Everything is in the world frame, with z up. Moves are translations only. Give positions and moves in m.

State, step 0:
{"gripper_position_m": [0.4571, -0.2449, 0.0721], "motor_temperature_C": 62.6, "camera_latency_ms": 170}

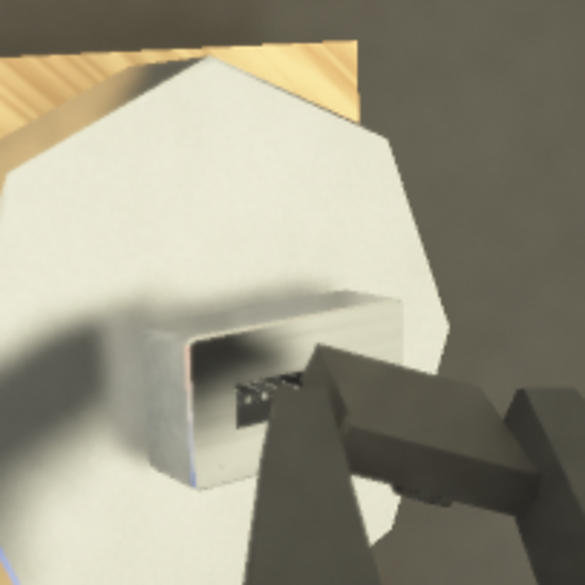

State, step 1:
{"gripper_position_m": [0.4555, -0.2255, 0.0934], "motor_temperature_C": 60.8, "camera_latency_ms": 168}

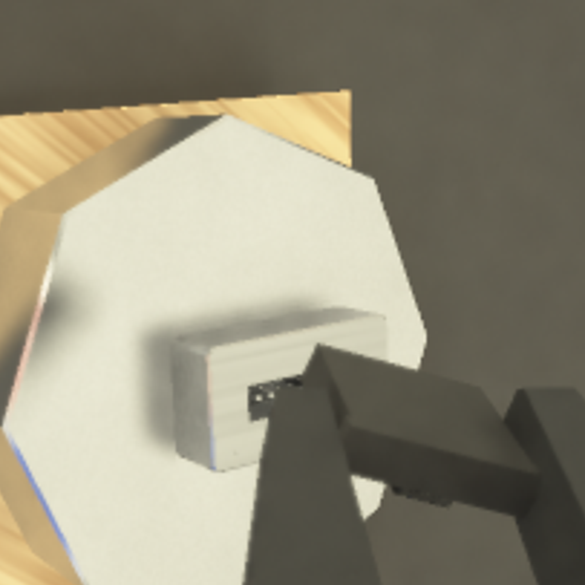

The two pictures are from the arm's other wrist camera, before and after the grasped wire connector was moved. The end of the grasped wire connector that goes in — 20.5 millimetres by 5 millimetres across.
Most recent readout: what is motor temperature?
60.8 C
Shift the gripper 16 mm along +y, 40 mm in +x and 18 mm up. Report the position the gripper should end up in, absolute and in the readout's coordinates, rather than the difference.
[0.4955, -0.2095, 0.1114]
